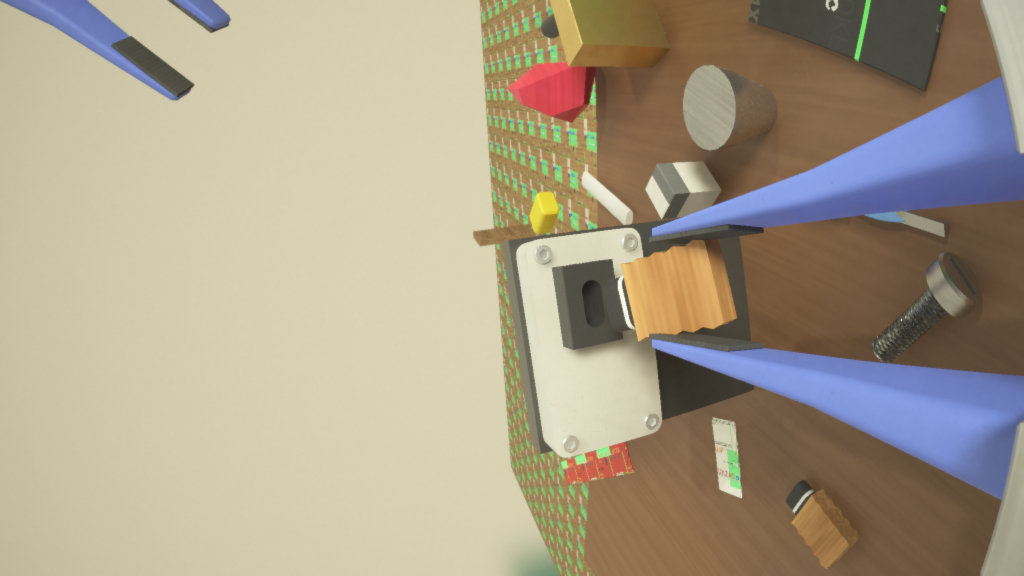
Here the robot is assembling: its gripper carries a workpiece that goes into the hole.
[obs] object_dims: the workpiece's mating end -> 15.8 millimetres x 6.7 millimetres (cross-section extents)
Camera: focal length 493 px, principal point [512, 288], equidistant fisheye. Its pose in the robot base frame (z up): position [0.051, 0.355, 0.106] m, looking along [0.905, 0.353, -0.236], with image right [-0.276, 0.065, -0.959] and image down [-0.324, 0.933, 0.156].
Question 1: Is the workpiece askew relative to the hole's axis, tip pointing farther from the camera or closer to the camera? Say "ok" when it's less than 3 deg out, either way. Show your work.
Tip at [613, 306]
30 mm back along its center line: [695, 286]
If it were straight, that would be at [666, 311]
The difference has a component of 31.7 px farther from the camera
At about 3.28 px/mm, that's 31.7 / 3.28 = 9.7 mm
Its back end leans asin(9.7 / 30) = 19° that way, so its tip points closer to the camera
Final answer: closer
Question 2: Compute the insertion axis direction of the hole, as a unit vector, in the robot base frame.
[0.95, 0.32, 0.00]
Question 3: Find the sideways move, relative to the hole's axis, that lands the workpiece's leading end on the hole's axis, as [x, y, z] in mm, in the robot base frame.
[-0.1, 0.2, -1.8]
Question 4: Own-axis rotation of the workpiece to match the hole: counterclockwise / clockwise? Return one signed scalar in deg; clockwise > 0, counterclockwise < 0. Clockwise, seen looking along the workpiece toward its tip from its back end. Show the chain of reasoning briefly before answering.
Across its tip, its midline runs from [608, 282] to [619, 330]
Matched to the hole, that would run from [608, 282] to [619, 330]
So it's rolled about 0°
Final answer: 0
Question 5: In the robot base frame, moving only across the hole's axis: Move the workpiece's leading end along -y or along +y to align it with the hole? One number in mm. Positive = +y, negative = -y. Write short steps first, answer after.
Move down in the image ≈ -0.2 mm, along [-0.31, 0.92, 0.25]
Move farther from the camera ≈ 1.8 mm, along [-0.08, 0.23, -0.97]
y: -0.2 × 0.92 + 1.8 × 0.23 = 0.2 mm
Final answer: 0.2
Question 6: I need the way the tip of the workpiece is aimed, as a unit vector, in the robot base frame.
[0.82, 0.43, 0.37]
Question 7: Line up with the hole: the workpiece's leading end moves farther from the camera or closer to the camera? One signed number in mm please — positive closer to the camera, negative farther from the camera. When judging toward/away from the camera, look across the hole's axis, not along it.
-1.8
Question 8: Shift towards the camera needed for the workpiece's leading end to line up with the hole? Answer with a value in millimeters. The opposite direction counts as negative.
-1.8
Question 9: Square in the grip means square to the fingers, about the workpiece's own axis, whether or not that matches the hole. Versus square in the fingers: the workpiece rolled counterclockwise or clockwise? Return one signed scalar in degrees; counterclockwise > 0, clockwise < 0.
7
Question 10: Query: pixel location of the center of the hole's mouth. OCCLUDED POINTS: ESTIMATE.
[593, 303]
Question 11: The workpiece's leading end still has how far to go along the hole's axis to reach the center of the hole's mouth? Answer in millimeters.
19.6 mm
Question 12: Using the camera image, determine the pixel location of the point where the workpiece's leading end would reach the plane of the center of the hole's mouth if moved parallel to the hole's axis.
[588, 304]
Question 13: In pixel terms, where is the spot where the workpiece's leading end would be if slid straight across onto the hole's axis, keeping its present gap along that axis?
[619, 306]
